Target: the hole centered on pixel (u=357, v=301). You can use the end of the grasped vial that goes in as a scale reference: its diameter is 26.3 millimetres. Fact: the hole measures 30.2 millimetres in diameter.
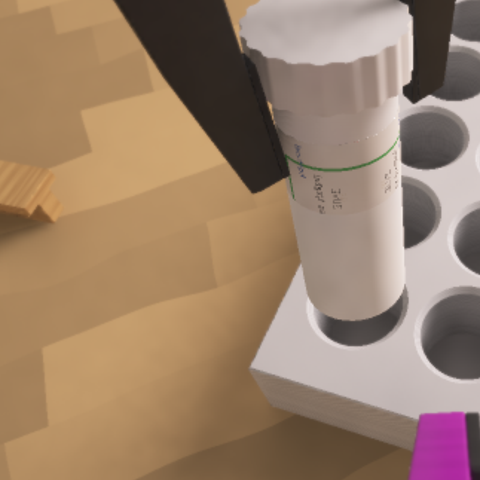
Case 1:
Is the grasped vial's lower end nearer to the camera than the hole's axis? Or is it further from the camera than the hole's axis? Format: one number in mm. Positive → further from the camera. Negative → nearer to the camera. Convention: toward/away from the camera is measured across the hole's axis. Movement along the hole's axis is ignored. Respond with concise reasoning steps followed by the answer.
Tip at [356, 283], hole at [357, 301]
Gap along the axis ≈ 44.4 mm
Pushed straight in, it lands at [370, 348]
Its miss has a component of 48.5 px nearer to the camera
Scale that way ≈ 2.79 px/mm
Offset = 48.5 / 2.79 = 17.4 mm
Final answer: -17.4
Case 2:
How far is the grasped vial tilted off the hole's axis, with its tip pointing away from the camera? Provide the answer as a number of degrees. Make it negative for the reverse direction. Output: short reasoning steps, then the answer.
Tip at [356, 283]
50 mm back along its center line: [339, 134]
If it were straight, that would be at [331, 169]
The difference has a component of 35.2 px further from the camera
At about 3.6 px/mm, that's 35.2 / 3.6 = 9.8 mm
Its back end leans asin(9.8 / 50) = 11° that way, so its tip points nearer to the camera
Final answer: -11
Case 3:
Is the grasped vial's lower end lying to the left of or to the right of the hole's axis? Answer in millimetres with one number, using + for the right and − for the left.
0.7
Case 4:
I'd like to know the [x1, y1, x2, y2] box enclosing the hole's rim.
[312, 262, 402, 343]
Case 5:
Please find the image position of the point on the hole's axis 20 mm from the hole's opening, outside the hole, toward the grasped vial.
[351, 272]
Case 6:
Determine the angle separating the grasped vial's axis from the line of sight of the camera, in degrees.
40°
